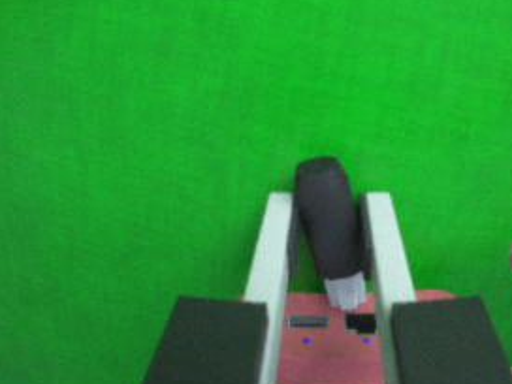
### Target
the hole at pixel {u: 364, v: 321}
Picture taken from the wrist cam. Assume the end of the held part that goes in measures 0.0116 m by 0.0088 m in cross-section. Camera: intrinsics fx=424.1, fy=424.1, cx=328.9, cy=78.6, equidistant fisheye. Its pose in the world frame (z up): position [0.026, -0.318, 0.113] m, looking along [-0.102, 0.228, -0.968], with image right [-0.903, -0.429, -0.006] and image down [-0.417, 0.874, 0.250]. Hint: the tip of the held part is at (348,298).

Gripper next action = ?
Tilt the held part's tail end 11 degrees right, pivoting on its tip. Move the held part 5.6 mm right and 7.8 mm towards the camera. Then push it straight in.

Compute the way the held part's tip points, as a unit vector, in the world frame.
[-0.60, 0.80, 0.00]

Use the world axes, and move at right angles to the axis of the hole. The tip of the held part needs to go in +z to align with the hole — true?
Yes
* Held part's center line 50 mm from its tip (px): (317,170)
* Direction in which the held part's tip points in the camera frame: [0.19, 0.95, 0.25]
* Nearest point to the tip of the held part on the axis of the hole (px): (365,315)
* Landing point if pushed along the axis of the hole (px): (348,304)
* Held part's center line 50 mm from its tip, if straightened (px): (352,167)
